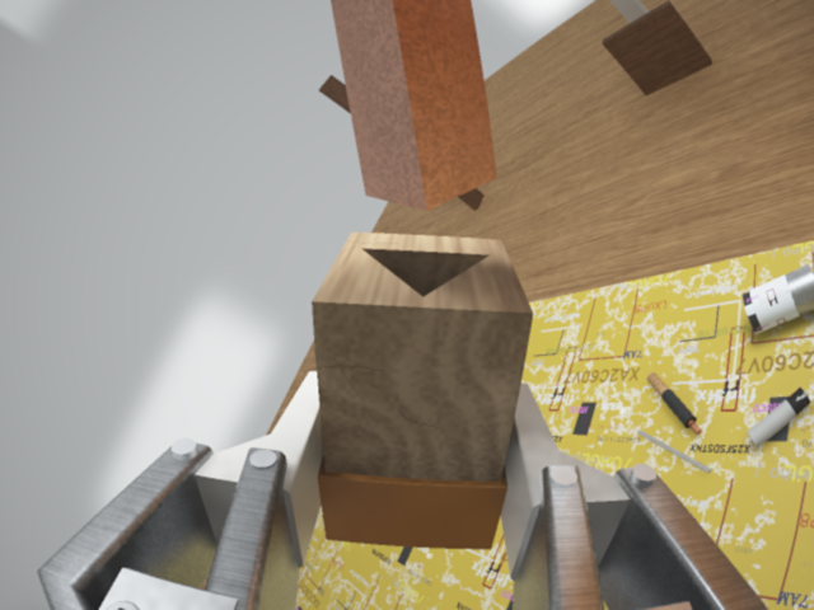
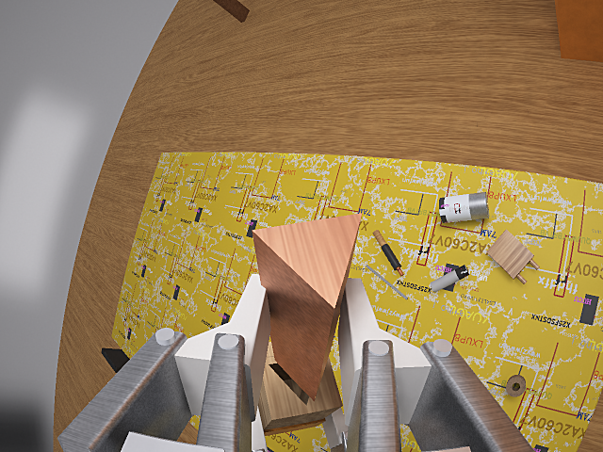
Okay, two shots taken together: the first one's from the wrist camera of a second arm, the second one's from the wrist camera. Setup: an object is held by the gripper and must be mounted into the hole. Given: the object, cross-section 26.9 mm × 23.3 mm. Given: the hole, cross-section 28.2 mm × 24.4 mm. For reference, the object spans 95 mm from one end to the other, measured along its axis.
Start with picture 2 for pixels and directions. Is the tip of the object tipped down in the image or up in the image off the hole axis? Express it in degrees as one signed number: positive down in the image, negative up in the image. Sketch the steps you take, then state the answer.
Tip at (306, 370)
50 mm back along its center line: (310, 328)
If it were straight, that would be at (338, 325)
The difference has a component of 3.9 px down in the image
At about 2.67 px/mm, that's 3.9 / 2.67 = 1.5 mm
Its rear end leans asin(1.5 / 50) = 2° that way, so its tip points up in the image
Answer: -2
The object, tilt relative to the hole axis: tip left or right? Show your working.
Tip at (306, 370)
50 mm back along its center line: (310, 328)
If it were straight, that would be at (338, 325)
The difference has a component of 27.6 px left
At about 2.9 px/mm, that's 27.6 / 2.9 = 9.5 mm
Its rear end leans asin(9.5 / 50) = 11° that way, so its tip points right
Answer: Right
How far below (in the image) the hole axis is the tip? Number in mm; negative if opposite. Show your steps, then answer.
Tip at (306, 370), hole at (298, 375)
Gap along the axis ≈ 14.9 mm
Pushed straight in, it lands at (300, 378)
Its miss has a component of 3.5 px down in the image
Scale that way ≈ 1.86 px/mm
Offset = 3.5 / 1.86 = 1.9 mm
Answer: +1.9
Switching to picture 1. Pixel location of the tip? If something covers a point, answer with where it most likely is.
(429, 193)
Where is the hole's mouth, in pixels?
(424, 264)
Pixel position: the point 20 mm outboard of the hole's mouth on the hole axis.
(429, 164)
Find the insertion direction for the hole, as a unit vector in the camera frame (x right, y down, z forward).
[-0.03, 0.91, 0.42]
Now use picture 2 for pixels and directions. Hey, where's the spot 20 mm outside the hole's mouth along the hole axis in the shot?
(307, 362)
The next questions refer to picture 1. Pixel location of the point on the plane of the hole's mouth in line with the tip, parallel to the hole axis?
(425, 267)
